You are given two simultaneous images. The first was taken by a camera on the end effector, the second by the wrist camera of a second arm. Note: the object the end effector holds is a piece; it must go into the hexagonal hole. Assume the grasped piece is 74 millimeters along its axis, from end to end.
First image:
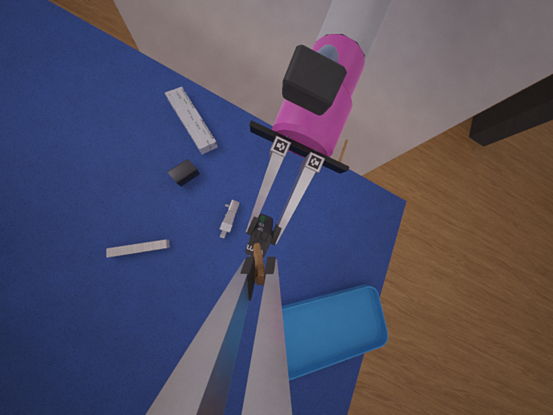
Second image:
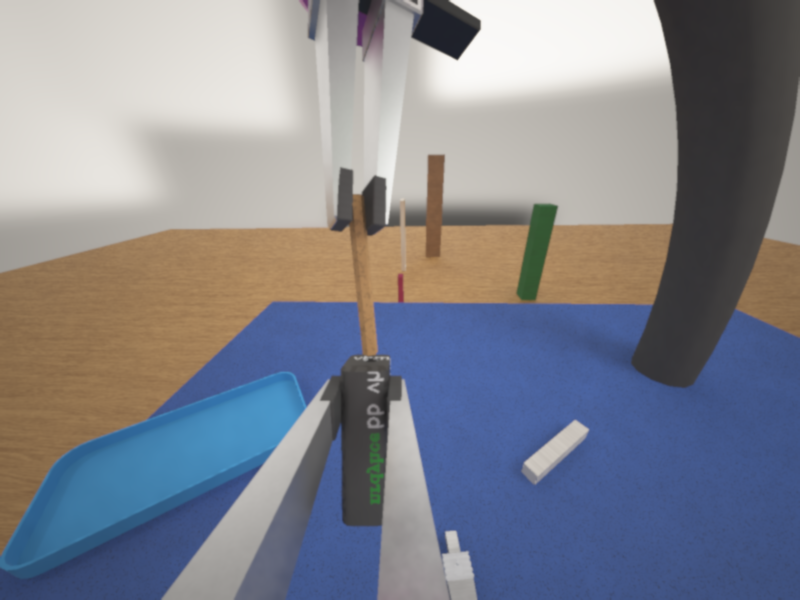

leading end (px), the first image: (257, 246)
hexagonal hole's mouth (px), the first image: (256, 247)
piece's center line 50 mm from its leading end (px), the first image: (259, 265)
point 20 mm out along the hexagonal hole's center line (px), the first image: (254, 256)
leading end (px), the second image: (370, 353)
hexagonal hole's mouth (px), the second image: (371, 359)
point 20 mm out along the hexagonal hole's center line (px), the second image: (371, 320)
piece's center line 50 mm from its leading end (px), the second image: (360, 251)
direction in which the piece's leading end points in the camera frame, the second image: [0.07, 0.98, 0.20]
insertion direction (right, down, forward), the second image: [0.00, 1.00, 0.04]
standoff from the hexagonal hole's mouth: 4.2 mm
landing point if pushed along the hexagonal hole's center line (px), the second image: (370, 361)
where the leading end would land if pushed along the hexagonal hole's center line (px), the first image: (257, 244)

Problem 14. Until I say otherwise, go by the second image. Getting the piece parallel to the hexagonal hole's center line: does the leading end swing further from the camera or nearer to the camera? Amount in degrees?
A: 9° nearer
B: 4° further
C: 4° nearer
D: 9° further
A

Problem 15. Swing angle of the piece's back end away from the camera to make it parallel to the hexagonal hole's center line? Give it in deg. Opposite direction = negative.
+9

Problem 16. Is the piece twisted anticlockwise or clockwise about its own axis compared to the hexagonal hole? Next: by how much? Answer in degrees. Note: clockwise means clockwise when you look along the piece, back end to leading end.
Hard to tell from this view: somewhere between 8° anticlockwise and 38° anticlockwise. I'd look again from closer, or from another side.

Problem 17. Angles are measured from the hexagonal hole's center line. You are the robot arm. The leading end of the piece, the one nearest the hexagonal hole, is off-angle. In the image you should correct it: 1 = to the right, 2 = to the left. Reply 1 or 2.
2

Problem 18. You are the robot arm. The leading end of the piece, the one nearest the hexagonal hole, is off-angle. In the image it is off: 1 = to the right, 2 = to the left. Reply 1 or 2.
1

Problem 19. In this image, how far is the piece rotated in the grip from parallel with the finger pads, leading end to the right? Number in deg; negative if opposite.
+10
